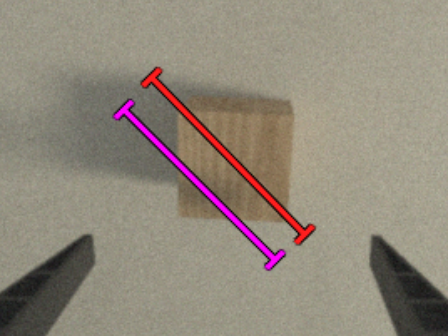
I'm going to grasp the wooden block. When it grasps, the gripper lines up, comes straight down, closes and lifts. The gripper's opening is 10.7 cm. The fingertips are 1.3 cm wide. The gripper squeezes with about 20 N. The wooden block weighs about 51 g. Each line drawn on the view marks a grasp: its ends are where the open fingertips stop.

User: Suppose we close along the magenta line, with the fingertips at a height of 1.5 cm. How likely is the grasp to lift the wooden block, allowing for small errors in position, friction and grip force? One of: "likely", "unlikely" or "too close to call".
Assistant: unlikely
